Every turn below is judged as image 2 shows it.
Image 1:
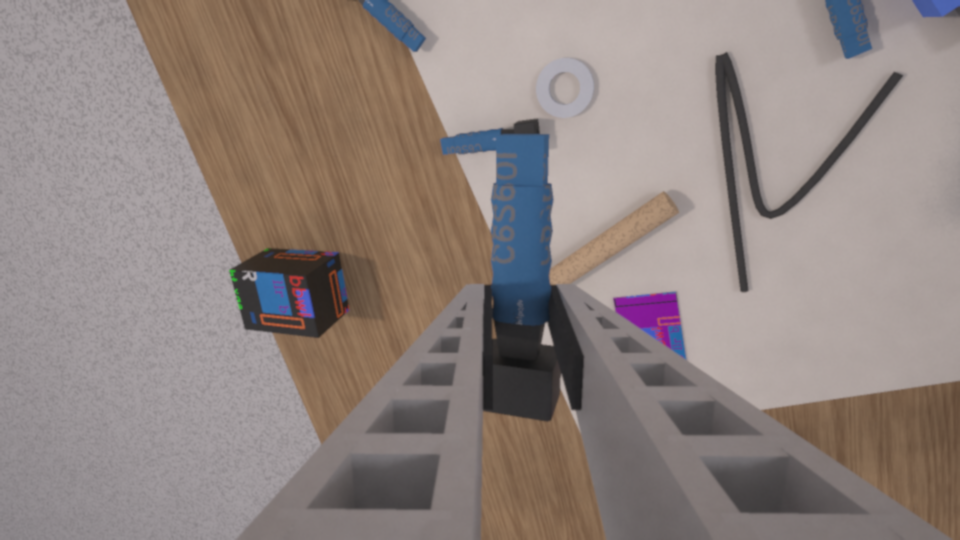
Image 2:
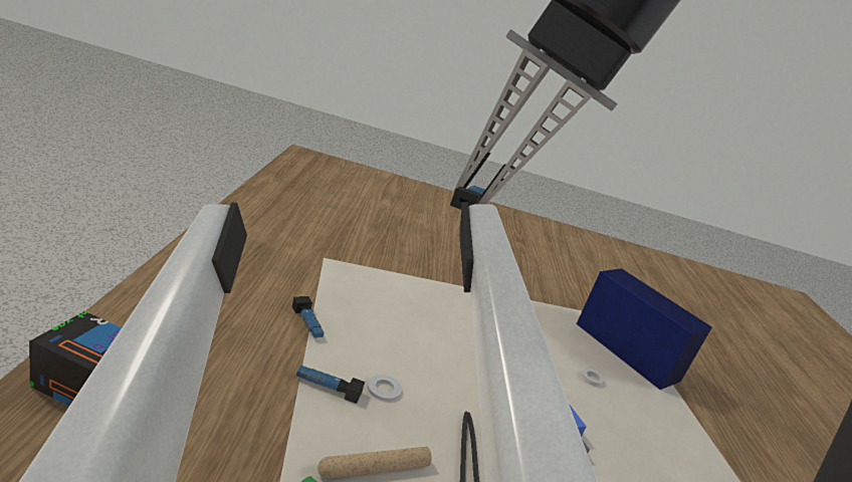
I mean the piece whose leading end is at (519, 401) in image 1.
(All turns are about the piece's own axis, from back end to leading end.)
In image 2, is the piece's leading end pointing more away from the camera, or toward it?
toward

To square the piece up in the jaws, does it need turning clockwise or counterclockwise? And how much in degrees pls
clockwise, 16°

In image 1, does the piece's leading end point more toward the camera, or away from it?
away

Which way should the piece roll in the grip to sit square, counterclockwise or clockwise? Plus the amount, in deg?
clockwise, 16°
